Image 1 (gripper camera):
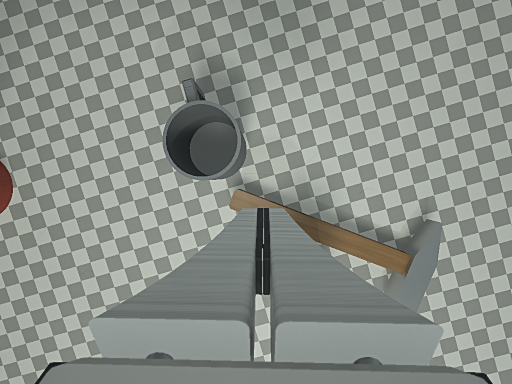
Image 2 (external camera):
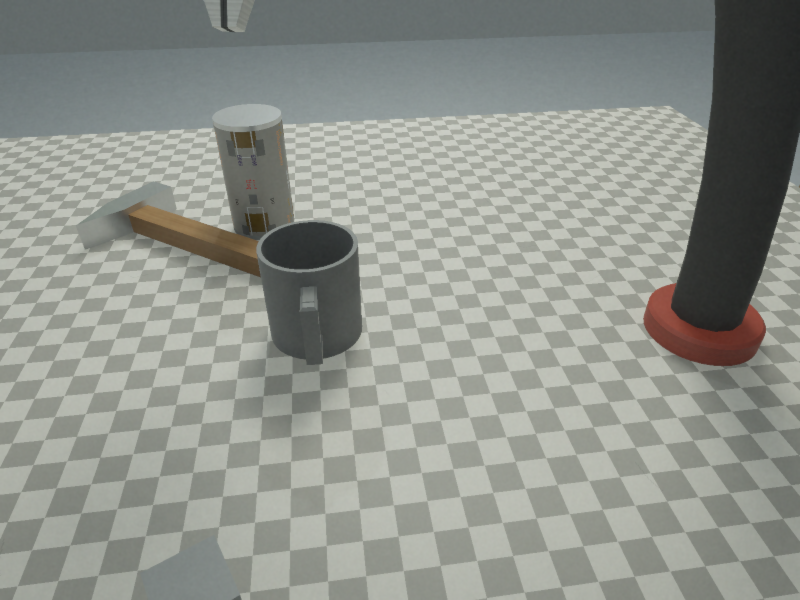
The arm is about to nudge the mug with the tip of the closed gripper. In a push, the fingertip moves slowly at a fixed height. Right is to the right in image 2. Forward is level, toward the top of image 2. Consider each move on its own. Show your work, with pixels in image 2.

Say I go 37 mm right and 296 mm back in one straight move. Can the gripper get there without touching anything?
Path of the gripper's tip: (228, 30) to (114, 247)
Height above the table: 222 mm to 222 mm
Nothing is in the way.
Answer: Yes

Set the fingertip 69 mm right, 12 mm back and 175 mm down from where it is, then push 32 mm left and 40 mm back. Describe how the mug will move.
Center of mass: (313, 299)
Path: (340, 250) to (296, 275)
Looking along the push, its line passes 22 mm right of the center of mass.
Pushing on the right turns it counterclockwise.
Answer: It slides, and turns counterclockwise by about 25° (seen from above).
